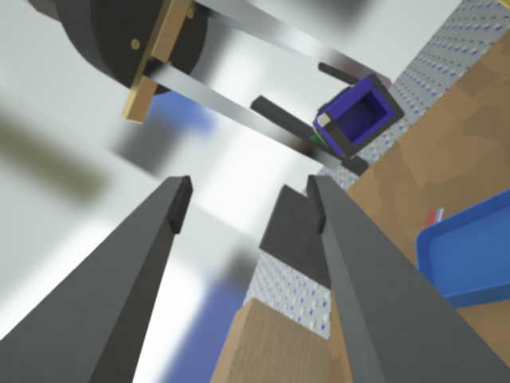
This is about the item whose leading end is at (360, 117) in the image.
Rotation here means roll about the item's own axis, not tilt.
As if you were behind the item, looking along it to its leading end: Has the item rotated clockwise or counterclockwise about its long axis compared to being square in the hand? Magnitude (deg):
counterclockwise, 20°

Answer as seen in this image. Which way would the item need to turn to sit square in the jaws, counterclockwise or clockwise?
counterclockwise

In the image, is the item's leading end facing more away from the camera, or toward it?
toward

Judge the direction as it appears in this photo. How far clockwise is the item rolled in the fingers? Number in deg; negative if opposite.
20
